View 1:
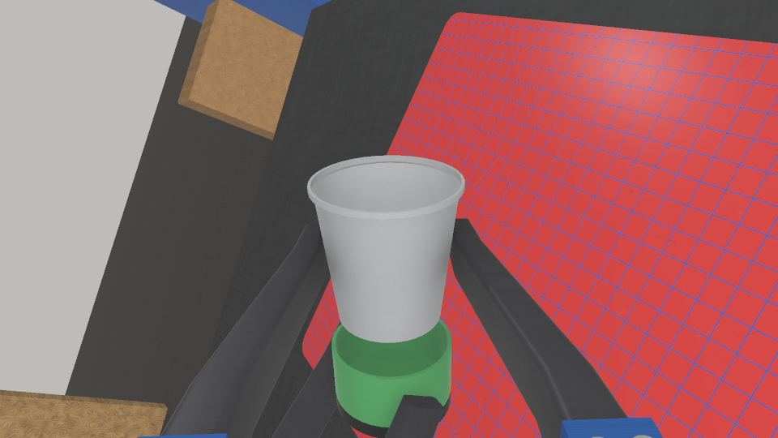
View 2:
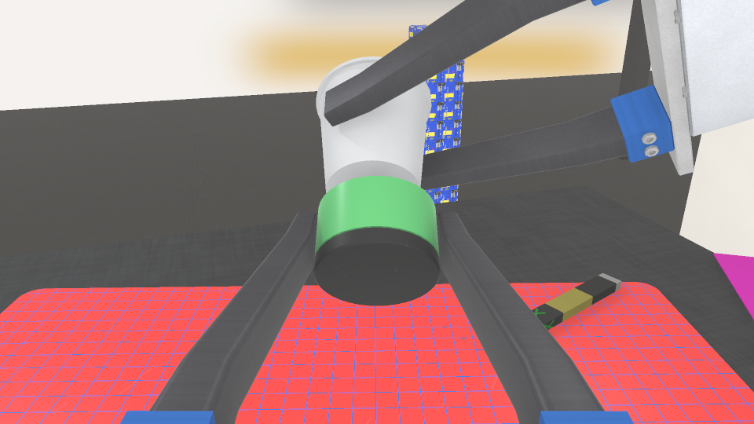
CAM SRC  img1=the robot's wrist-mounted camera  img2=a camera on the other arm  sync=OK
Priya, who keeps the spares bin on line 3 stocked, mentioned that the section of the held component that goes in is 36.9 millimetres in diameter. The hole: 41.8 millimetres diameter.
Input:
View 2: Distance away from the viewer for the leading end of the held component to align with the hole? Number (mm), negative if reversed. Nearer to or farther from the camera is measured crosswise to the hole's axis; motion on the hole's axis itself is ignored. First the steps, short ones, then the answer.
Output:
View 2: leading end at (373, 192), hole at (376, 213)
View 1: leading end at (389, 311), hole at (391, 338)
Let g be the gap along the axis, d the offset away from view 2's camera, and s the offset to the right in view 2
s ≈ -1.6 mm
In view 2 it looks 8.5 mm out along the axis: 0.8 g - 0.6 d = 8.5
In view 1 it looks -0.3 mm across the axis (right is positive): 0.88 d + 0.47 s = -0.3
Solving: g = 11.0 mm, d = 0.5 mm
So: -0.5
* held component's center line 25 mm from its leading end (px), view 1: (388, 251)
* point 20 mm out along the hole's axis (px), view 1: (389, 292)
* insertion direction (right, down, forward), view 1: [0.03, 0.91, 0.42]
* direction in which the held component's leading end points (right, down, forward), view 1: [0.03, 0.91, 0.42]
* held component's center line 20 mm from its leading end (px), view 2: (373, 154)
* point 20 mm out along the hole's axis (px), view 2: (376, 173)
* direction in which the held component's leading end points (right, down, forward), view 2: [0.00, 0.80, -0.61]
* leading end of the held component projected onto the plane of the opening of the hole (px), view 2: (372, 214)
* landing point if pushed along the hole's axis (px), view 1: (390, 336)

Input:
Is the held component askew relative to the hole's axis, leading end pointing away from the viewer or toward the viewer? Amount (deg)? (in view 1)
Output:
0°

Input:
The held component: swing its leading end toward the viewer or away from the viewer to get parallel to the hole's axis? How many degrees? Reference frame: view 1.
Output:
0°
